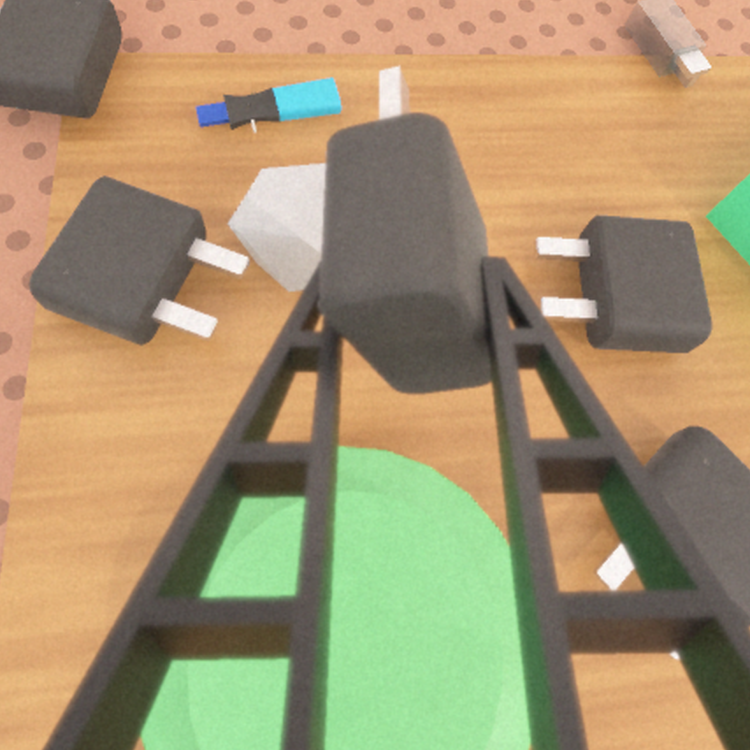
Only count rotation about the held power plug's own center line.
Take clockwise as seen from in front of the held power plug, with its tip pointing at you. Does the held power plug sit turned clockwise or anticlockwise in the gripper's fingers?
clockwise

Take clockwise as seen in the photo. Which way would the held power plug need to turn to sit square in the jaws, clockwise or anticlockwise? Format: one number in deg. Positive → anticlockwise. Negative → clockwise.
-18

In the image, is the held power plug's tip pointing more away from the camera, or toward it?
away
